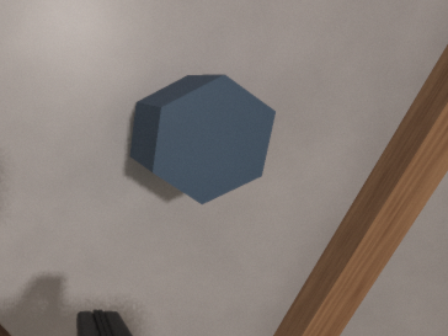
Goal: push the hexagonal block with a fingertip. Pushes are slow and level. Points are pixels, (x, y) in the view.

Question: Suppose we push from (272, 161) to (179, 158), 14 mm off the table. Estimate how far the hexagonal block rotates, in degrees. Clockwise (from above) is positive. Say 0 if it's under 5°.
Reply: 40
